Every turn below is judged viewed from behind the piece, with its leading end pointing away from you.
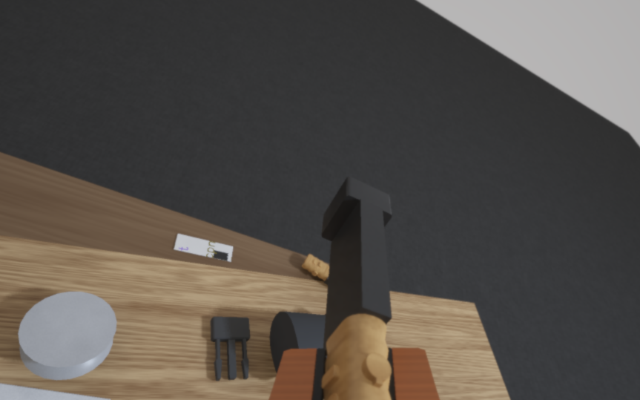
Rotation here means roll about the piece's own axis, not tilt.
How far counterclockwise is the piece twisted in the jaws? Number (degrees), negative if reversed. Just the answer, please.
-30
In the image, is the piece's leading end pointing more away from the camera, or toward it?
away
